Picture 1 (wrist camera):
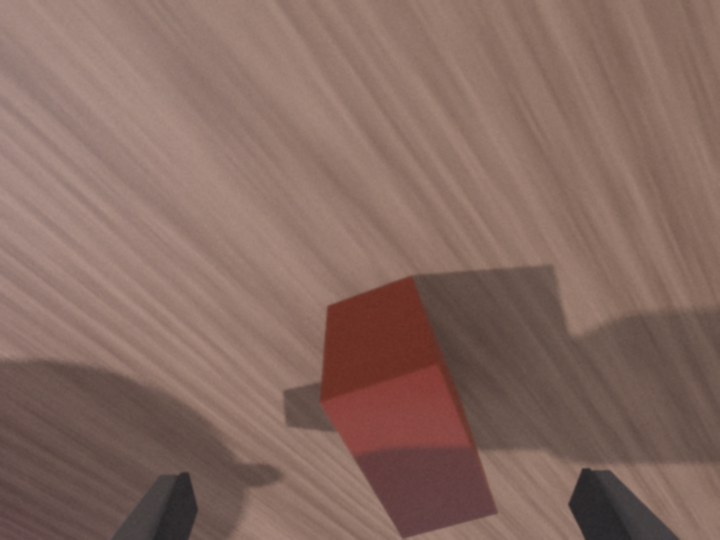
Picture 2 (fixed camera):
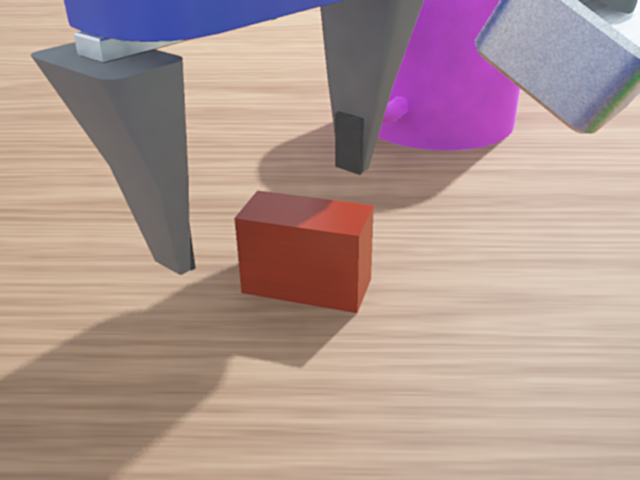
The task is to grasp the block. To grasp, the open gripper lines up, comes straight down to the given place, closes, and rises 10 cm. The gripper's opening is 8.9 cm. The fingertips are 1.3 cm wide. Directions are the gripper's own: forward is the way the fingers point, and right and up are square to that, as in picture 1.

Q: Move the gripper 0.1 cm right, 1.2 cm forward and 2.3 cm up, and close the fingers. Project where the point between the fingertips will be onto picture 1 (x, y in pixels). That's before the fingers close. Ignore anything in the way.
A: [392, 379]

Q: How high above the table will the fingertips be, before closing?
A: 1.2 cm

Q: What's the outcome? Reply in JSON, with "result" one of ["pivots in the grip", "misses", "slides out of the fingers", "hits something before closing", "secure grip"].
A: {"result": "secure grip"}
